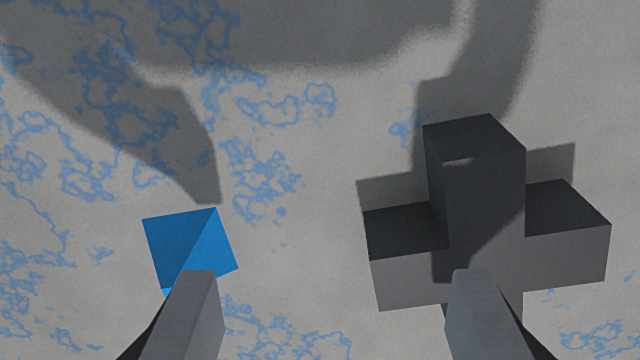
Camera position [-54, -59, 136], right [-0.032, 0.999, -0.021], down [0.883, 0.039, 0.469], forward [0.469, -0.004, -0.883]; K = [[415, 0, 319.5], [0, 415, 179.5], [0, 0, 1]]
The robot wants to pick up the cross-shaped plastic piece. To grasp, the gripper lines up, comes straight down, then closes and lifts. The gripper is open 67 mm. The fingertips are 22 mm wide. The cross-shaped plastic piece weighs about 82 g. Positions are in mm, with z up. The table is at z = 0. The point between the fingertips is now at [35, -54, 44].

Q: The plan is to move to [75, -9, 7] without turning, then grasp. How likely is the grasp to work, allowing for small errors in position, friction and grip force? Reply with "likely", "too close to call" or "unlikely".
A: likely

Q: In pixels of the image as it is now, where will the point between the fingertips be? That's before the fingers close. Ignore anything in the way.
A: [434, 312]

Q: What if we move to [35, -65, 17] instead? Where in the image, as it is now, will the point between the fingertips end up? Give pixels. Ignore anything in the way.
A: [302, 244]

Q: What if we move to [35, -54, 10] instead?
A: [332, 233]

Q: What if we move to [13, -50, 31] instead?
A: [349, 213]

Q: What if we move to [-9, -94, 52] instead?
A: [165, 173]

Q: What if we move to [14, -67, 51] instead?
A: [285, 257]

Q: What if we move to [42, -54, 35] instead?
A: [332, 294]
